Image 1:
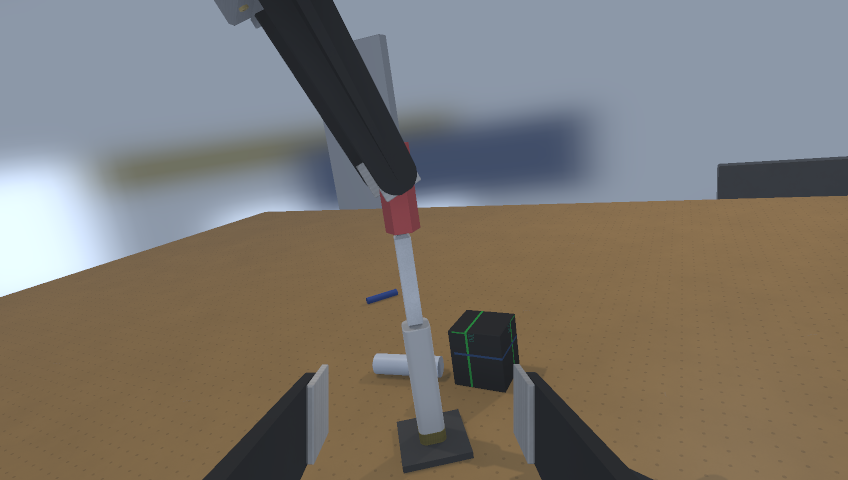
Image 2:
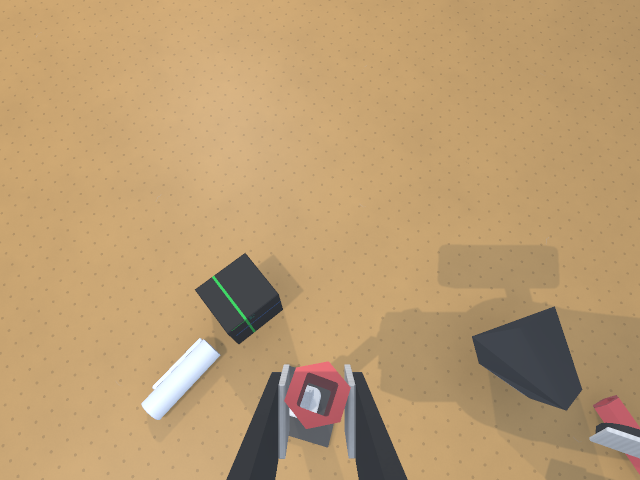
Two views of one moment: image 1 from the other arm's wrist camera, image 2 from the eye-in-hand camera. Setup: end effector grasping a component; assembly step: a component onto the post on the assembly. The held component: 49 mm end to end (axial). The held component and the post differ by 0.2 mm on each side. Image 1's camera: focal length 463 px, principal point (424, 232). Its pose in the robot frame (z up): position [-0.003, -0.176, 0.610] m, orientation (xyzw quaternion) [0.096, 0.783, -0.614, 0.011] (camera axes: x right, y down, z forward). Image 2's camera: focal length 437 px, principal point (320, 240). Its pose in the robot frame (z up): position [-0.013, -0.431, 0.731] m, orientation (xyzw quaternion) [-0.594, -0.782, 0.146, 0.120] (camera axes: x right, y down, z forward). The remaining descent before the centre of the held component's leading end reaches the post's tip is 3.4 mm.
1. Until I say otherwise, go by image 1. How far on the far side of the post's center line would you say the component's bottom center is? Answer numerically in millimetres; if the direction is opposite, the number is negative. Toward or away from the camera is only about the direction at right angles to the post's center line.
-6.2

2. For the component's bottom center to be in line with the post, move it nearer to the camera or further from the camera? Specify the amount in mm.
6.2 mm further

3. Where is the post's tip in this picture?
(401, 233)

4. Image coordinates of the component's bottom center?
(403, 230)

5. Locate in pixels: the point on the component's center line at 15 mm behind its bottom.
(399, 204)

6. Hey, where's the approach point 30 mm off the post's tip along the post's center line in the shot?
(393, 183)

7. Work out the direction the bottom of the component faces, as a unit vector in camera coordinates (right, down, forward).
[0.13, 0.96, 0.25]

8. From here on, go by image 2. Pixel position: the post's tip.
(299, 397)

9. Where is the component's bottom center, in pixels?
(315, 399)

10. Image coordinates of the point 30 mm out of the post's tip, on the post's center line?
(297, 394)

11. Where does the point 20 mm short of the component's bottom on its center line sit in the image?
(316, 397)

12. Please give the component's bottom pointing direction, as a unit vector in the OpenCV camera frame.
[-0.02, 0.37, 0.93]

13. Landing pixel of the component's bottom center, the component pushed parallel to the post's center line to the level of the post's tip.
(315, 399)

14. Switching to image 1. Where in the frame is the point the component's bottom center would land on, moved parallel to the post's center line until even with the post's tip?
(404, 236)
